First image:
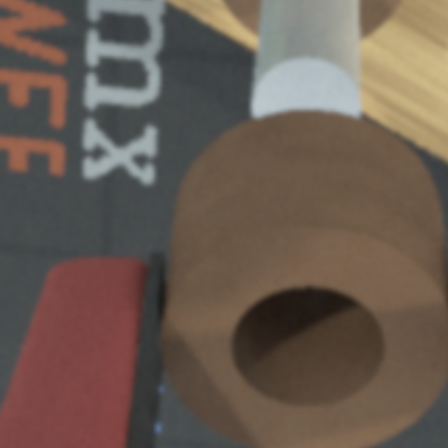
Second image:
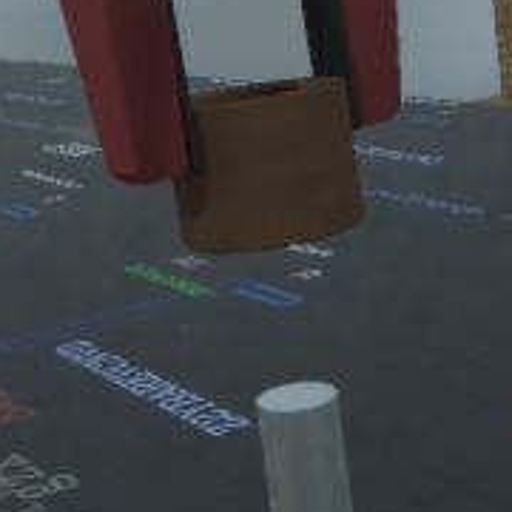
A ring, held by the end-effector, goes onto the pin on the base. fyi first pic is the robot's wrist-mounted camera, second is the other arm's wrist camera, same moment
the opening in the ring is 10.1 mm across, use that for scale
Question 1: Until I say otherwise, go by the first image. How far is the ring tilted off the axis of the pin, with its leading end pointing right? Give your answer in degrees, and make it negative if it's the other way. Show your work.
Leading end at (308, 223)
10 mm back along its center line: (308, 306)
If it were straight, that would be at (305, 302)
The difference has a component of 2.6 px right
At about 14.87 px/mm, that's 2.6 / 14.87 = 0.2 mm
Its back end leans asin(0.2 / 10) = 1° that way, so its leading end points left
So: -1
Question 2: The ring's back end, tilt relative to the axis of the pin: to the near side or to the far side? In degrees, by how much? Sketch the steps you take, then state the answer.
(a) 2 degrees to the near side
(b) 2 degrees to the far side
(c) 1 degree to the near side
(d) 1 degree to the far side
If it were straight, the ring would be seen about 32° from end-on
It's seen about 34° from end-on
Its back end leans 34 - 32 = 2° to the far side, so its leading end points to the near side
So: b
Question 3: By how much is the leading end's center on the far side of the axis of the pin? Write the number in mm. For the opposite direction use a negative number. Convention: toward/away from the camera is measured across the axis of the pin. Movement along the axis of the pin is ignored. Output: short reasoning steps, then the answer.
The first image: leading end at (308, 223), pin at (306, 107)
The second image: leading end at (275, 230), pin at (296, 396)
Let g be the gap along the axis, d the offset away from the first image's camera, and s the offset to the right in the first image
s ≈ 0.4 mm
In the first image it looks 8.2 mm out along the axis: 0.47 g + 0.88 d = 8.2
In the second image it looks 17.5 mm out along the axis: 0.94 g + 0.28 d - 0.18 s = 17.5
Solving: g = 18.9 mm, d = -0.8 mm
So: -0.8
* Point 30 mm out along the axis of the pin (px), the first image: (298, 322)
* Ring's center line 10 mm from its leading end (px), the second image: (259, 136)
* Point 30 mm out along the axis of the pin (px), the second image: (260, 123)
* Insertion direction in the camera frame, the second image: [0.11, 0.96, 0.24]
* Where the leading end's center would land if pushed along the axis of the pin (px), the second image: (297, 399)
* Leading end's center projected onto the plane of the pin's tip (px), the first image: (311, 98)
